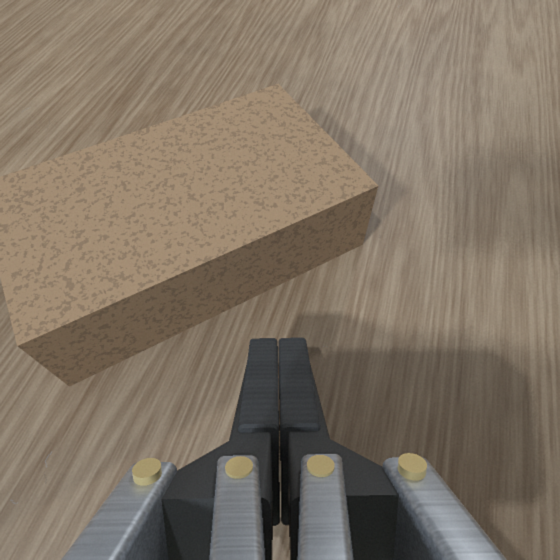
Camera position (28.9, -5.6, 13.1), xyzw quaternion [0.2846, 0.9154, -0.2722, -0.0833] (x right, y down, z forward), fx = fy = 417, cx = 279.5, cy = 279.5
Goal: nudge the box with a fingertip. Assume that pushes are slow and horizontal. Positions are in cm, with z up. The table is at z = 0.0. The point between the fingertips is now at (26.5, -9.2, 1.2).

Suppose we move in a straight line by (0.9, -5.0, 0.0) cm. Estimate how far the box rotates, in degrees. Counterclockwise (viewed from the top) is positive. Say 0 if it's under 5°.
-17
